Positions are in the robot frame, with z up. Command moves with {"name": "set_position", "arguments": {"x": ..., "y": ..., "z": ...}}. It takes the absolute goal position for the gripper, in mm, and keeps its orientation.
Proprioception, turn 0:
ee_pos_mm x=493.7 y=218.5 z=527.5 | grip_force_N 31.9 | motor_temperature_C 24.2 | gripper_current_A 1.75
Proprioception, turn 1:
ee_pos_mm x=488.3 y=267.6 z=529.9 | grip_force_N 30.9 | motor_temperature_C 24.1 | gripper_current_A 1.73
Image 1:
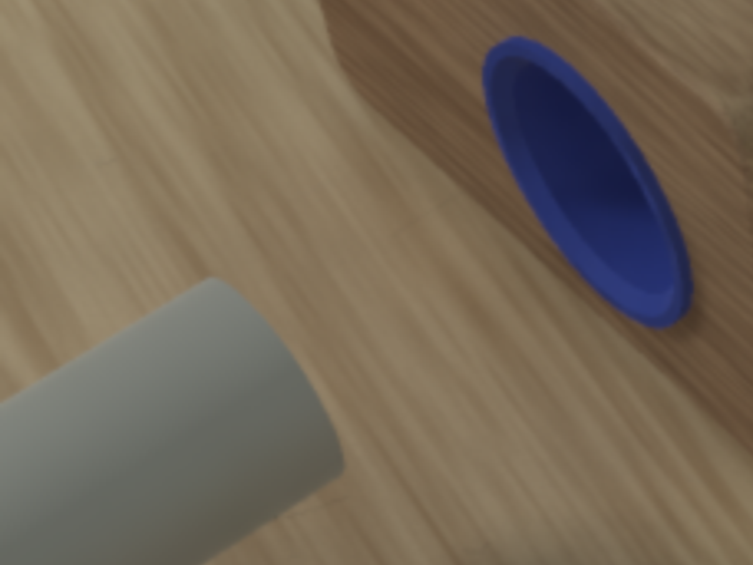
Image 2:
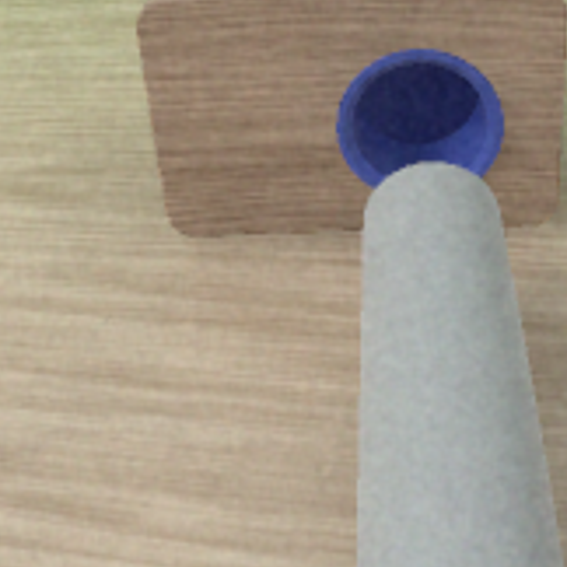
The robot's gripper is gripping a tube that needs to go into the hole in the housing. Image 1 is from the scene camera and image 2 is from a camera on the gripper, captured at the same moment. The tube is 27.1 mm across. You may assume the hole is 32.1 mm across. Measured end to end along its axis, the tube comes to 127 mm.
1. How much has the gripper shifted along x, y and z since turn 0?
x=-5.4 y=49.1 z=2.4

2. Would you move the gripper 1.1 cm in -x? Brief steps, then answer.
Now at x=488.3 y=267.6 z=529.9
Move by x=-11.0 y=0.0 z=0.0
x: 488.3 - 11.0 = 477.3
y: 267.6 + 0.0 = 267.6
z: 529.9 + 0.0 = 529.9
So: {"name": "set_position", "arguments": {"x": 477.3, "y": 267.6, "z": 529.9}}

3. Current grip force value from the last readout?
30.9 N
